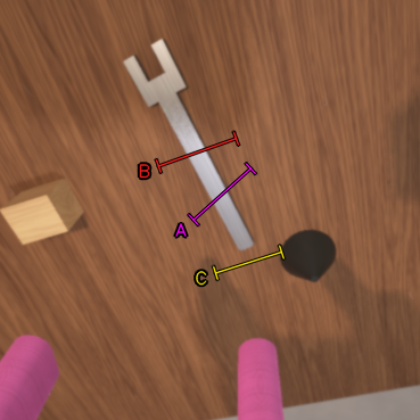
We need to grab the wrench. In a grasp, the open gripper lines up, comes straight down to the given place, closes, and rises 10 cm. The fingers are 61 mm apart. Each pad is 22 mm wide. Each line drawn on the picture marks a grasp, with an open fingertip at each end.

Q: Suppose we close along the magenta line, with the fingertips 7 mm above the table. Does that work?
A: No.
